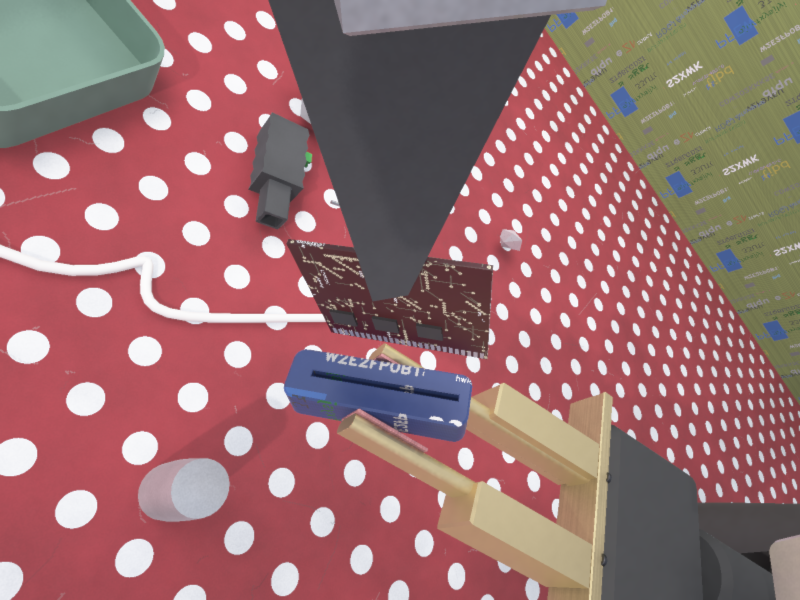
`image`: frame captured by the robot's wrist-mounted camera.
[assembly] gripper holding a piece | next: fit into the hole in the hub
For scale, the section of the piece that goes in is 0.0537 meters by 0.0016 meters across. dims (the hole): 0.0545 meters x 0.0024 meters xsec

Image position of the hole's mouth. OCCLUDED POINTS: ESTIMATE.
(383, 384)

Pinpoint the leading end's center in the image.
(406, 343)

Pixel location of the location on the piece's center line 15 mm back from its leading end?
(401, 321)

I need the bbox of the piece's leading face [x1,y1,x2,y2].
[333, 329, 485, 359]

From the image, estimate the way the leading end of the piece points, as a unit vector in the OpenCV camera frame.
[0.12, 0.53, 0.84]

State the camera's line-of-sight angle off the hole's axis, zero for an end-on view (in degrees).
26

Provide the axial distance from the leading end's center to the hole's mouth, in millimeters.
21

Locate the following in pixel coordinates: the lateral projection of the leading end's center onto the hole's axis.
(379, 356)

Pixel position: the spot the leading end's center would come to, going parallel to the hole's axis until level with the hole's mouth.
(407, 372)

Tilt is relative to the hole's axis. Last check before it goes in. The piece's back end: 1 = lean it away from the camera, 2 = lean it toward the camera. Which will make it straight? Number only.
1

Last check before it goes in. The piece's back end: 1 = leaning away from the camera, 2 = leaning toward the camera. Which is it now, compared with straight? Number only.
2

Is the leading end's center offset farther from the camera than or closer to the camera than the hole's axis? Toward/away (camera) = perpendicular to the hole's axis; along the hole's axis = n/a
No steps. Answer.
Farther

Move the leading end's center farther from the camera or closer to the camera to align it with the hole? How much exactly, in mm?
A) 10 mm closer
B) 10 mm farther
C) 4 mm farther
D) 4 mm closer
D

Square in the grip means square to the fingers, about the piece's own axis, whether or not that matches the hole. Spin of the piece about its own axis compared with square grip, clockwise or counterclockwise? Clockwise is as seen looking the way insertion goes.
Clockwise

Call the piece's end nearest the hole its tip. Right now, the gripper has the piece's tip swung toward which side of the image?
Right

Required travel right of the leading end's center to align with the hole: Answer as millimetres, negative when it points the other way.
-9

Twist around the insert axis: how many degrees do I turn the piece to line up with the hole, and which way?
3°, counterclockwise

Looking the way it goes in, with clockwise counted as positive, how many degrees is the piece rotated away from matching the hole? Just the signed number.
+3
